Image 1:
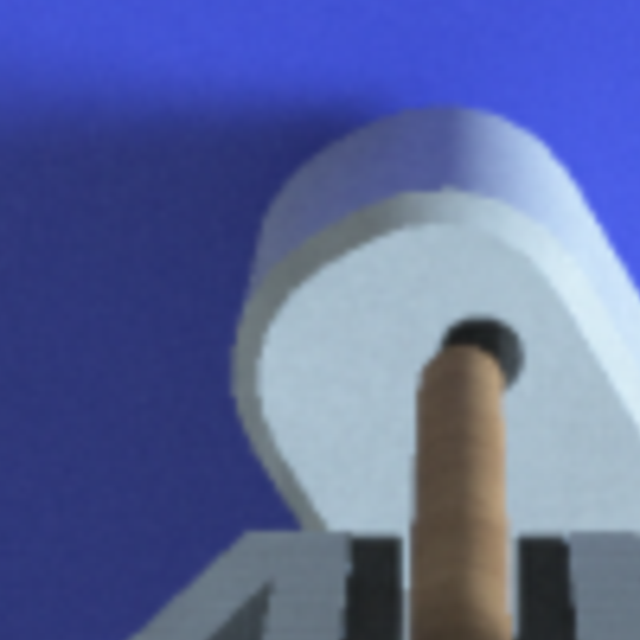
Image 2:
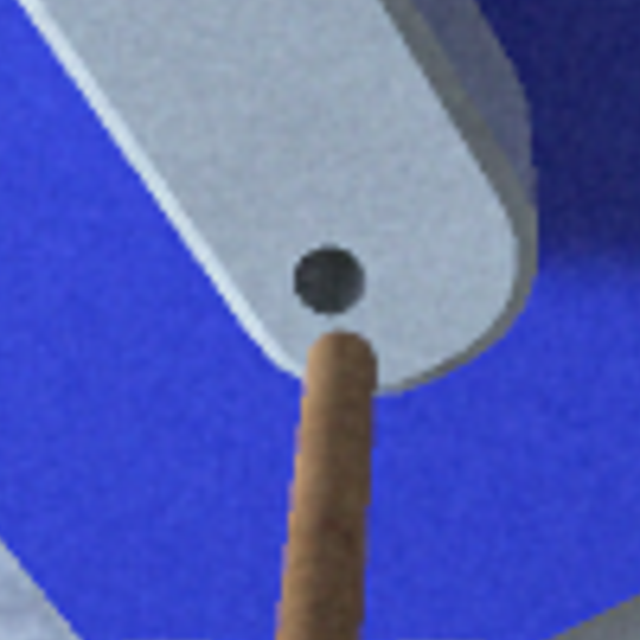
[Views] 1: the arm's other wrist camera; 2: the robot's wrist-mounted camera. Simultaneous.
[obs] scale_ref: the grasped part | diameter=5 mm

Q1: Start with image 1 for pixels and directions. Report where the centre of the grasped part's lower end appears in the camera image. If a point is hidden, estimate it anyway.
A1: (460, 384)

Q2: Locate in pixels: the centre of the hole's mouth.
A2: (480, 357)

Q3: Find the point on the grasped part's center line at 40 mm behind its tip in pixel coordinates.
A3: (458, 616)

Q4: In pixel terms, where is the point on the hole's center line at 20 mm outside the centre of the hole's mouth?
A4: (481, 454)

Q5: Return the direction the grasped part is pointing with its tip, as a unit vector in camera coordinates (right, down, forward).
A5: [0.02, -0.33, 0.94]

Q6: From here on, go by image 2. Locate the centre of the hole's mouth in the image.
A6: (329, 281)

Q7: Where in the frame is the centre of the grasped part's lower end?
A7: (342, 359)

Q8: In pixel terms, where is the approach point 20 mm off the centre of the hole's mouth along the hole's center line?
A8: (318, 402)

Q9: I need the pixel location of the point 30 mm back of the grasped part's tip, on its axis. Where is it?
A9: (324, 573)

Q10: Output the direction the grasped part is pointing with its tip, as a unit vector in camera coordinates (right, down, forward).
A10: [0.00, -0.59, 0.80]

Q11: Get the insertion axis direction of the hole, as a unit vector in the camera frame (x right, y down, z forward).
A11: [0.00, -0.59, 0.80]

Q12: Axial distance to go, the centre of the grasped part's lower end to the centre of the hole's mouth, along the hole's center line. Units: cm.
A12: 1.1 cm

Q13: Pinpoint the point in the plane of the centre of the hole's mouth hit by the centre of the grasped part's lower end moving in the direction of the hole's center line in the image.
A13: (347, 298)

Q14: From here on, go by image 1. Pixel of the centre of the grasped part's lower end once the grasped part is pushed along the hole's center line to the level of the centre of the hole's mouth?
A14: (460, 336)

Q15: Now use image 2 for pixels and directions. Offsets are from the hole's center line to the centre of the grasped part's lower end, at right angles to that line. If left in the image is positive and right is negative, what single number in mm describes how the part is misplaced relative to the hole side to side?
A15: -1 mm

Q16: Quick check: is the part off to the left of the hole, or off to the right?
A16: It's off to the right.

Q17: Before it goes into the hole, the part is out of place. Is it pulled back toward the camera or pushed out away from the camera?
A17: Pushed out

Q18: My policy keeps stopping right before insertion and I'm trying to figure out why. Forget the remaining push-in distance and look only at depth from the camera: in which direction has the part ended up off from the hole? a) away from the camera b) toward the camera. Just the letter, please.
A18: a

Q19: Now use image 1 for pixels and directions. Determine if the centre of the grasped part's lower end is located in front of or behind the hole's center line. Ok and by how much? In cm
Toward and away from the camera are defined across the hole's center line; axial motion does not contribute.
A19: in front, 0.1 cm

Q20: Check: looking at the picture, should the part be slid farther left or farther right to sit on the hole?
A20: Farther right

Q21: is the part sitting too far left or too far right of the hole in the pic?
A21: too far left
